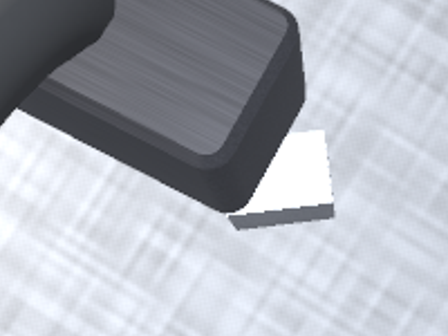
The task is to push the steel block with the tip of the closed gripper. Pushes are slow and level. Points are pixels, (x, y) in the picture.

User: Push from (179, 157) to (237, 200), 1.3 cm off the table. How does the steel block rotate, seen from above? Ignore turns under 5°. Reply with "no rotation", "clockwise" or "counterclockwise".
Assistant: counterclockwise
